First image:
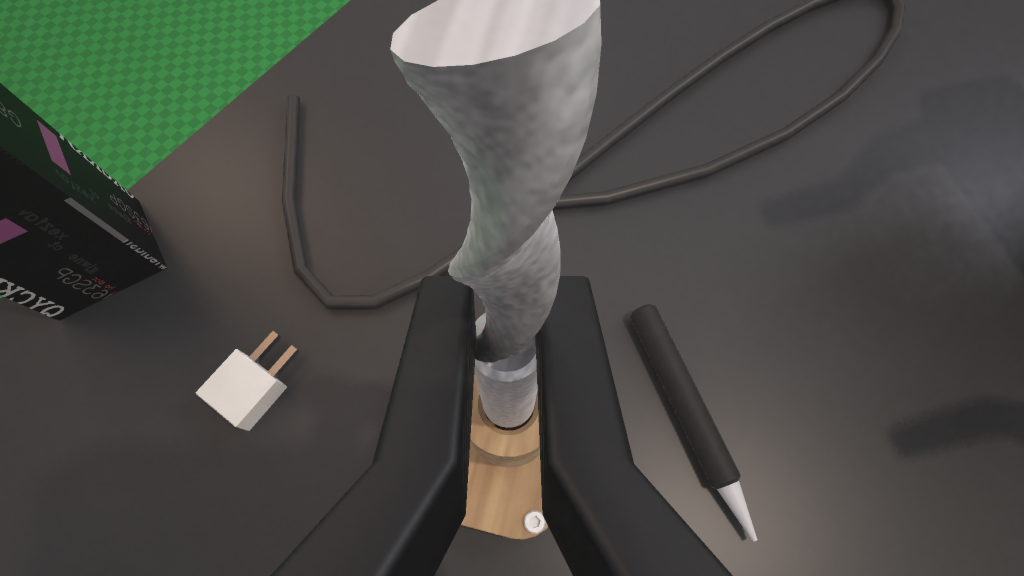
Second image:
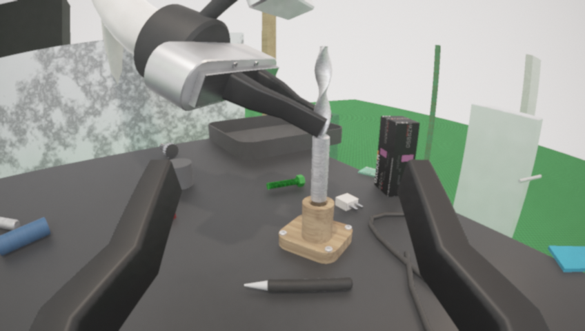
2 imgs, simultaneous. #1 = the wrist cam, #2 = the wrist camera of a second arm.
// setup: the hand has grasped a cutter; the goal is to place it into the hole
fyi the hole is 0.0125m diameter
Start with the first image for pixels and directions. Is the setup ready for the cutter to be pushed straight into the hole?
Yes. It's lined up and straight, so guide it straight in.
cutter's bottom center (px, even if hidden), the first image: (508, 401)
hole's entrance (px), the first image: (508, 403)
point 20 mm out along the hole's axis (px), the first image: (508, 385)
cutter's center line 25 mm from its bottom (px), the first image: (508, 378)
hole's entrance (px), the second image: (318, 202)
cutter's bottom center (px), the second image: (318, 200)
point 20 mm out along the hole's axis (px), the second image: (319, 178)
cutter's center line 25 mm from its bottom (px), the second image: (319, 169)
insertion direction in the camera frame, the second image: [-0.01, 0.94, 0.34]
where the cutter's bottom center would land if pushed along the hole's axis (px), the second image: (318, 202)
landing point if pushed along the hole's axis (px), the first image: (508, 403)
